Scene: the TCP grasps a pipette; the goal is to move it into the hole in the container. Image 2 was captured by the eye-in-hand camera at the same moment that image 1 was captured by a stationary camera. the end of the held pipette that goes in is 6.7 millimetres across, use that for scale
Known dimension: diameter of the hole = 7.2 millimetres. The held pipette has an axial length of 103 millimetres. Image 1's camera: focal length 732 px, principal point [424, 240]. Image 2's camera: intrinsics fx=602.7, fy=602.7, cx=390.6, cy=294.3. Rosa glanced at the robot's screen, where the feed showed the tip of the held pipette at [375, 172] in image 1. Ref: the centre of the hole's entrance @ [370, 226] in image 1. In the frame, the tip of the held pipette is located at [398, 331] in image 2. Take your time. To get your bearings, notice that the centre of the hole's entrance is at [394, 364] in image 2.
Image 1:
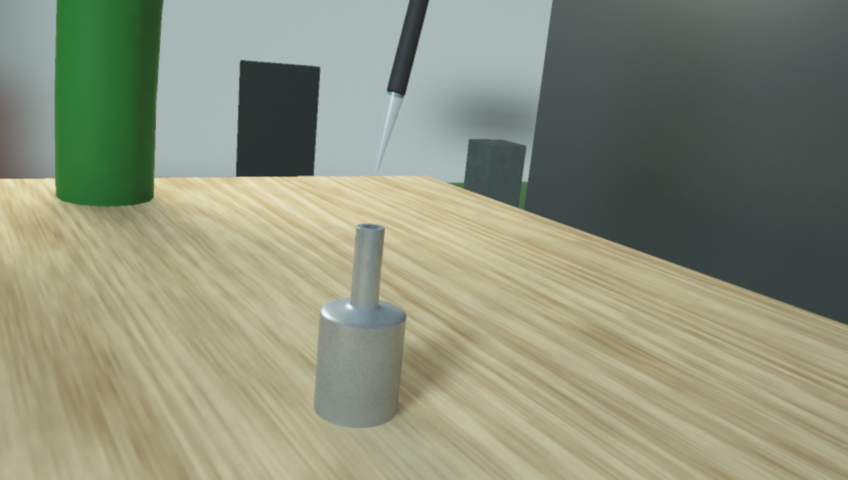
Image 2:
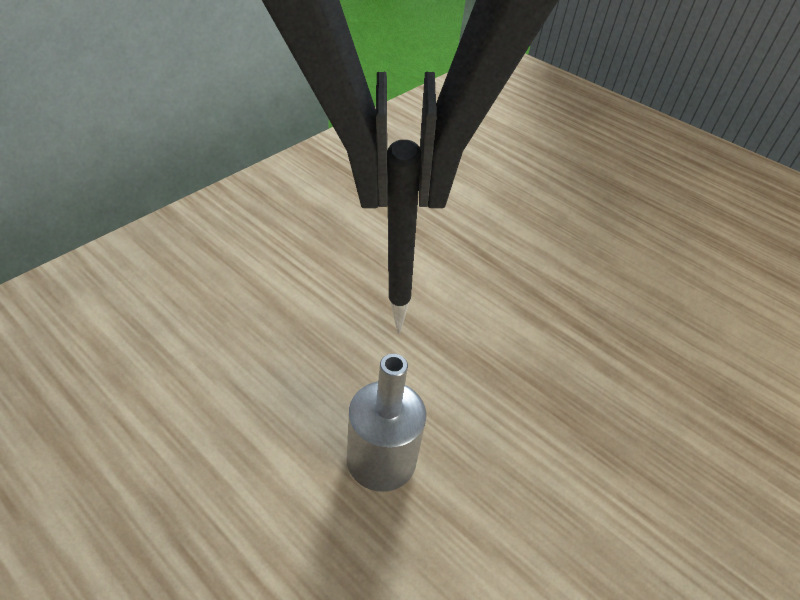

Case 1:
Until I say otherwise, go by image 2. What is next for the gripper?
Swing the pipette's top 2 deg right and 19 deg away from the camera, pivoting on its bottom. Move the pipette 0.8 mm away from the camera. Then guide it straight in.
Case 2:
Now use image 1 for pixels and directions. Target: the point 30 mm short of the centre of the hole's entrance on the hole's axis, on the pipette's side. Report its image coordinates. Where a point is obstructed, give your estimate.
[377, 147]
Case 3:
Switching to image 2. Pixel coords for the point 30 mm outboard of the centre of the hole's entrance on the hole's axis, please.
[400, 313]
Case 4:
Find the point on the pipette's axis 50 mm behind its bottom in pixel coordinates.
[400, 267]
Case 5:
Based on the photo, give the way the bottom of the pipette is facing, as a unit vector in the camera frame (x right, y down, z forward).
[0.00, 0.43, 0.90]
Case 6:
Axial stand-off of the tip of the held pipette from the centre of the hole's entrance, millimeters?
20.7 mm
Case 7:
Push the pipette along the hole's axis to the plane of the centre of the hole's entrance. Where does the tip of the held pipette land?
[394, 365]
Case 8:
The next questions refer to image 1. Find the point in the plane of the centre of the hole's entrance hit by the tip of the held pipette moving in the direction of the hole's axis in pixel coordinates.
[371, 226]
